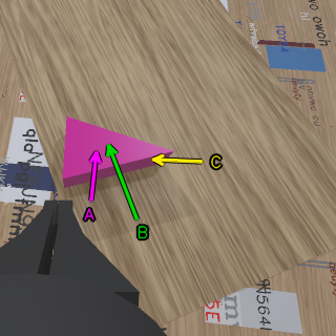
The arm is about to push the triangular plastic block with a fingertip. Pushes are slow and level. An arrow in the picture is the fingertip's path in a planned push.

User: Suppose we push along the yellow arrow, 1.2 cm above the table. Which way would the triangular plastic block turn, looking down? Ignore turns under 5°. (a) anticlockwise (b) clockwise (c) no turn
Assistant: c
